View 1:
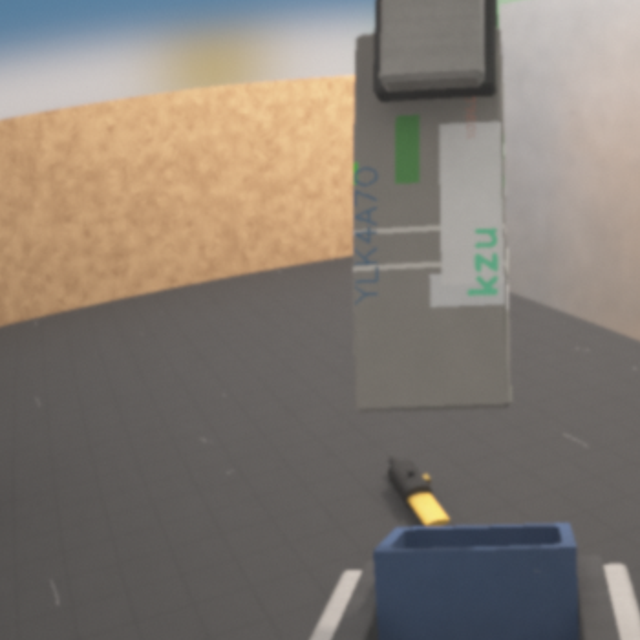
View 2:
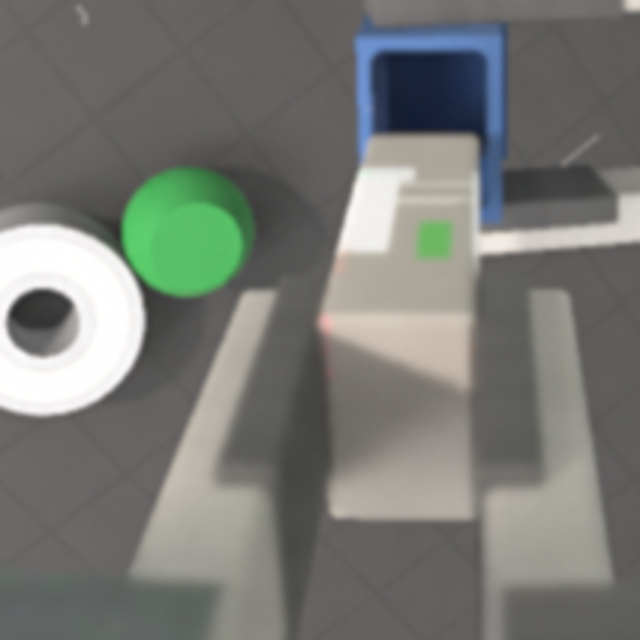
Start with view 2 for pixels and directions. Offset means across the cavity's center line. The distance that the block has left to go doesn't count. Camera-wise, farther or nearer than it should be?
Farther

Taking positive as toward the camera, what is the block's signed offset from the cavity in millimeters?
-5 mm
